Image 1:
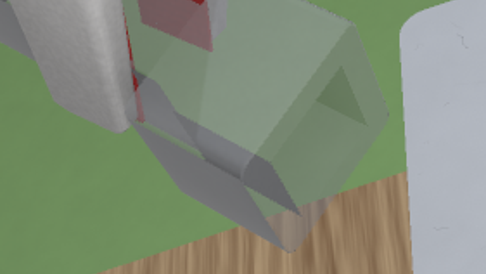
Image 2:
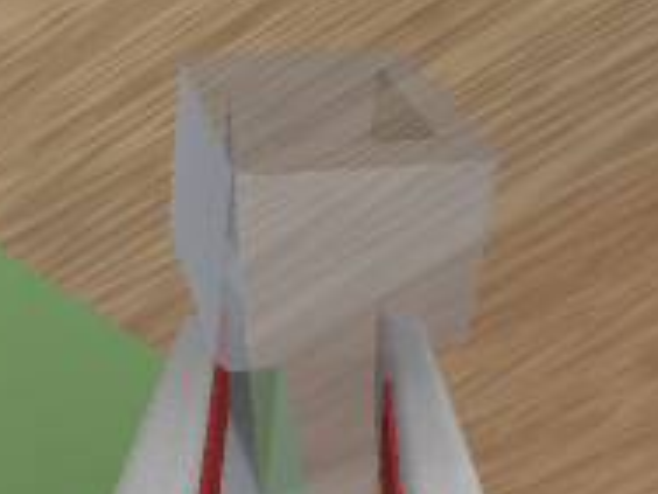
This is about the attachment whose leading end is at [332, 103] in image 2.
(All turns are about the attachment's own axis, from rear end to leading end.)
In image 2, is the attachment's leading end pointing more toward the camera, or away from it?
toward
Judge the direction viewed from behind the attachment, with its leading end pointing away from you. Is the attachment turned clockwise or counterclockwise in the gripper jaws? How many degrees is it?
clockwise, 18°
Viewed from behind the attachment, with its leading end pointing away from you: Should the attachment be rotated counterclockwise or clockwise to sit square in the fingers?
counterclockwise
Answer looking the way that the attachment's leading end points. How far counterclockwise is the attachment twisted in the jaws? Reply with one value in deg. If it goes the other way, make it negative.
-18
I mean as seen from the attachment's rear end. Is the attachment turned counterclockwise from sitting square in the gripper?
no
